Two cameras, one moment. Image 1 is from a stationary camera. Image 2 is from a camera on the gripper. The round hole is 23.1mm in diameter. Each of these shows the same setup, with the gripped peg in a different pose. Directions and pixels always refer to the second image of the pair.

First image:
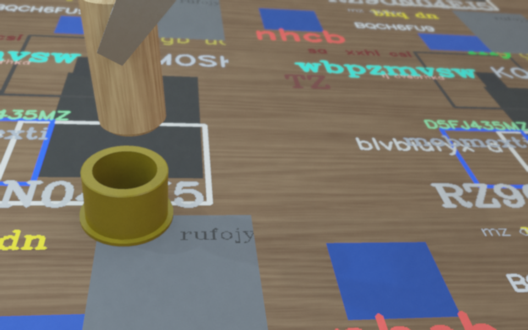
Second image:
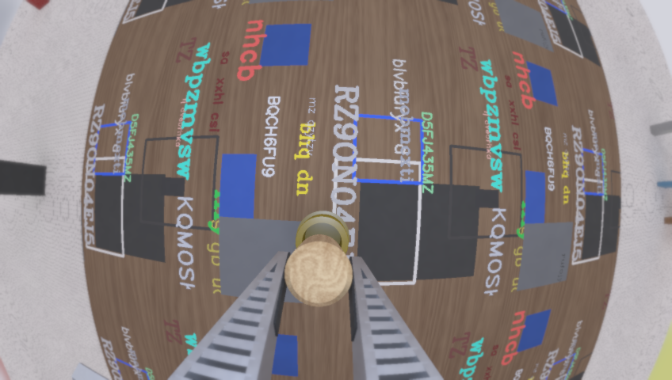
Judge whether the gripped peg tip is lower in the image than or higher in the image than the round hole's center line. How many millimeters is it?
4 mm lower
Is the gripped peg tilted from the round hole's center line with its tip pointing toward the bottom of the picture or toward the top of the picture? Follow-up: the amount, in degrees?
5 deg down
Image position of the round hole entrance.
[321, 242]

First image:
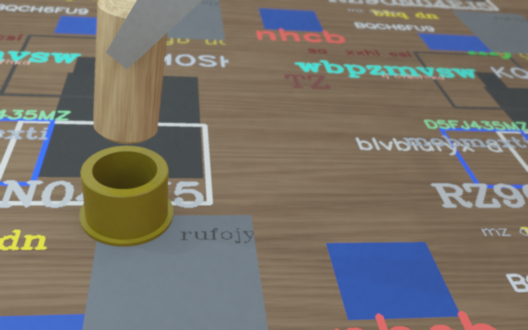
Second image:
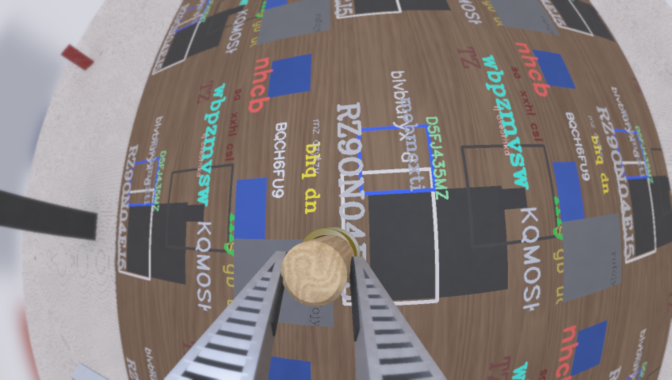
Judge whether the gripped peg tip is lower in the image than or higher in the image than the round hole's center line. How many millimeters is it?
0 mm
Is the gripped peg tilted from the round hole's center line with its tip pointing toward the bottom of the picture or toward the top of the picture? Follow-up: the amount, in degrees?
5 deg up
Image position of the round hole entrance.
[325, 255]
